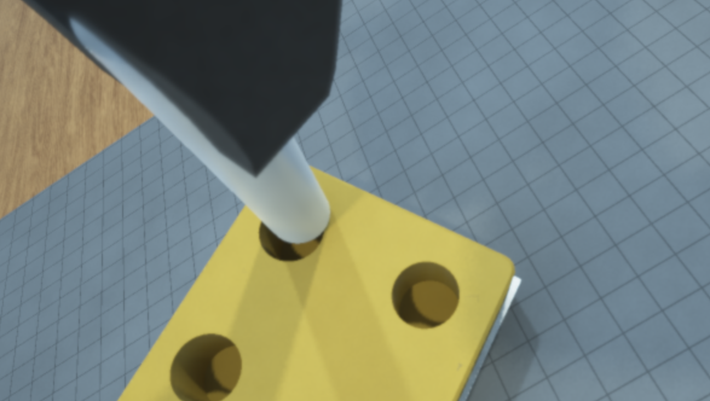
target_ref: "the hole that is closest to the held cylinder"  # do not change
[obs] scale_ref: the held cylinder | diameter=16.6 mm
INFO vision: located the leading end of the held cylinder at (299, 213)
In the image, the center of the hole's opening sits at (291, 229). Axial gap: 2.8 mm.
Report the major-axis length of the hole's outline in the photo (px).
68
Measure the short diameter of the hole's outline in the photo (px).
60
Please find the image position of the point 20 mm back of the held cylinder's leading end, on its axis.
(283, 191)
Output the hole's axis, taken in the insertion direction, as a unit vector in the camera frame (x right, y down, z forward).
[0.00, 0.36, 0.93]
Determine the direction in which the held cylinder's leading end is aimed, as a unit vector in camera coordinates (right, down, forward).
[-0.06, 0.28, 0.96]
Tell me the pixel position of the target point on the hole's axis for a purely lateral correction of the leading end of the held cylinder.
(288, 226)
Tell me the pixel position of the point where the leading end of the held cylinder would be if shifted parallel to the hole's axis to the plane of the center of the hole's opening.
(301, 216)
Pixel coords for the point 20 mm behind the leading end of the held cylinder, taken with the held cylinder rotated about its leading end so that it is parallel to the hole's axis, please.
(278, 185)
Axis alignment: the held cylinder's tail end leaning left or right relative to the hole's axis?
right
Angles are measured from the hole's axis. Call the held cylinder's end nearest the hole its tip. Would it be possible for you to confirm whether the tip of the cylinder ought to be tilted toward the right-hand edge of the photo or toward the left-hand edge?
It ought to be tilted toward the right-hand edge.
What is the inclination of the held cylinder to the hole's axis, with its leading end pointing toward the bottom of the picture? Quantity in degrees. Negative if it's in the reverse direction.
-4.7
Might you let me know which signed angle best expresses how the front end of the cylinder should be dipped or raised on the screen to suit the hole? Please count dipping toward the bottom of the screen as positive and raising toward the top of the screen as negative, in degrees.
+4.7°
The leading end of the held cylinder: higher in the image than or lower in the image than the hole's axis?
higher
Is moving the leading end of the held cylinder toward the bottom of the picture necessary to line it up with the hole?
yes
